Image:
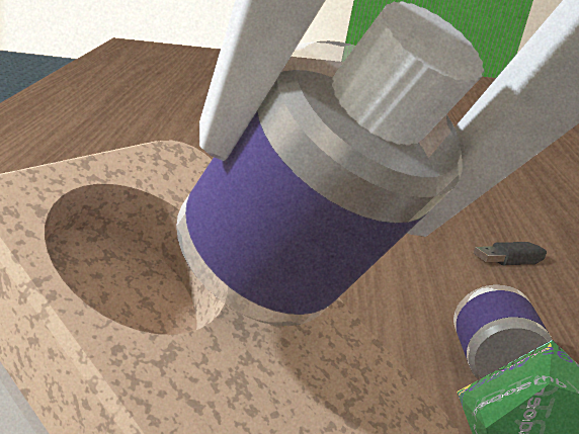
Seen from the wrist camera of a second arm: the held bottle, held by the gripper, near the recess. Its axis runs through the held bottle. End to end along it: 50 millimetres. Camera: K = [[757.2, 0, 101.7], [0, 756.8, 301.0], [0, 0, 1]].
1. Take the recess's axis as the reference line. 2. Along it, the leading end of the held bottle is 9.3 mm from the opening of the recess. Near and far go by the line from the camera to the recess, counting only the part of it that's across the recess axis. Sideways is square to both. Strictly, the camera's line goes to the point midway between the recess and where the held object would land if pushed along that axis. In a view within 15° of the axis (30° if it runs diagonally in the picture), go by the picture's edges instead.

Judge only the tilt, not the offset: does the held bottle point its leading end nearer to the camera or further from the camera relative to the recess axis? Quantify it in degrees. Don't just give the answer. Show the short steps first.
Leading end at (251, 258)
50 mm back along its center line: (431, 43)
If it were straight, that would be at (425, 28)
The difference has a component of 8.3 px nearer to the camera
At about 2.44 px/mm, that's 8.3 / 2.44 = 3.4 mm
Its rear end leans asin(3.4 / 50) = 4° that way, so its leading end points further from the camera
Answer: further, 4°
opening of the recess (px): (139, 253)
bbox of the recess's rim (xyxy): [44, 184, 227, 334]
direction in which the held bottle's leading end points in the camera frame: [-0.35, 0.55, 0.76]
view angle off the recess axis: 49°
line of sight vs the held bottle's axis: 50°
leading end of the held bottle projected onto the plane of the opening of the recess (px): (227, 288)
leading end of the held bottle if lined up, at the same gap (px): (158, 220)
